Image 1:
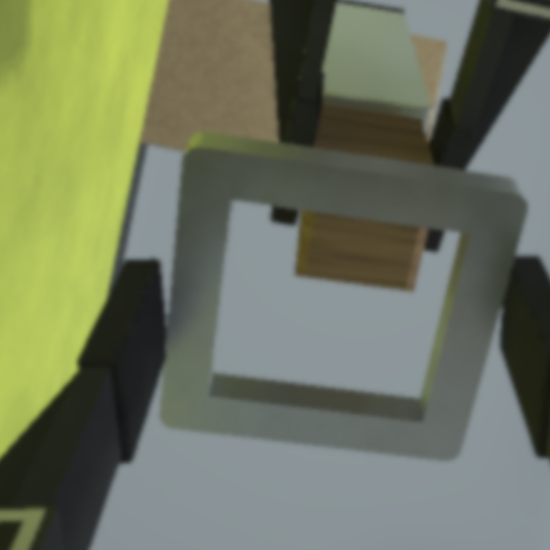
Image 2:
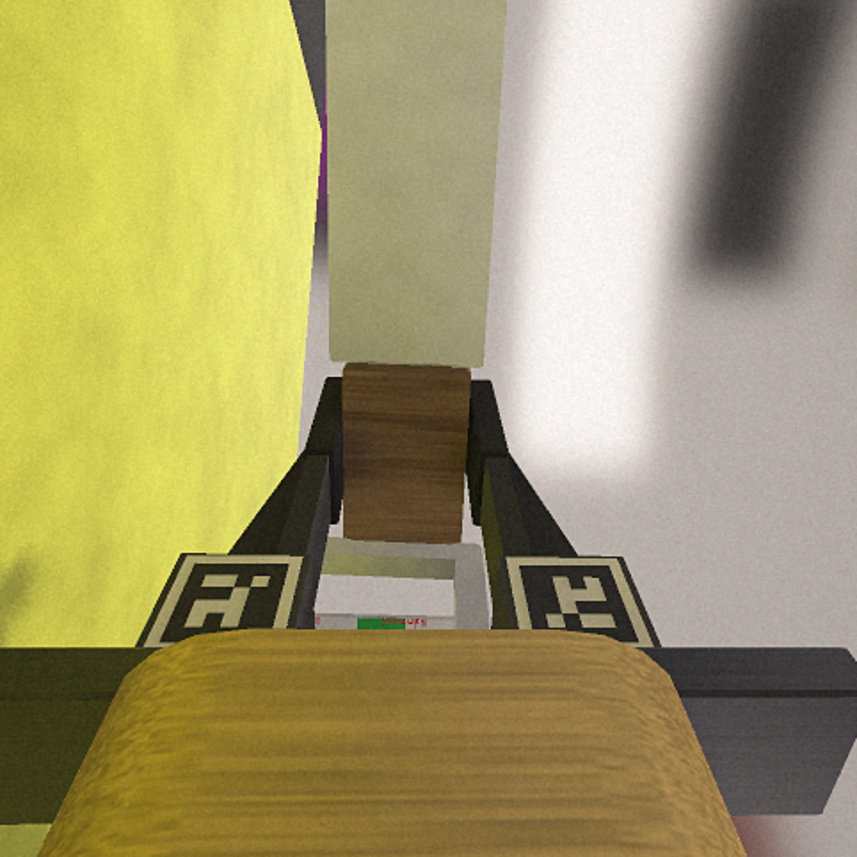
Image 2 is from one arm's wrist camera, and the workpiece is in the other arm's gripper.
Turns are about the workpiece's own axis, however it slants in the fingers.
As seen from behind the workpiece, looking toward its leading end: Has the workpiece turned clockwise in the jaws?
yes

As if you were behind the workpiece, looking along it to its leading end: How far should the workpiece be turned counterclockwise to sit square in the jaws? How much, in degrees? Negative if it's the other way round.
9

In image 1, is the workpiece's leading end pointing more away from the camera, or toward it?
away

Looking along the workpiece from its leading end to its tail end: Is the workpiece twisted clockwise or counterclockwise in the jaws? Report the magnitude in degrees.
9° counterclockwise
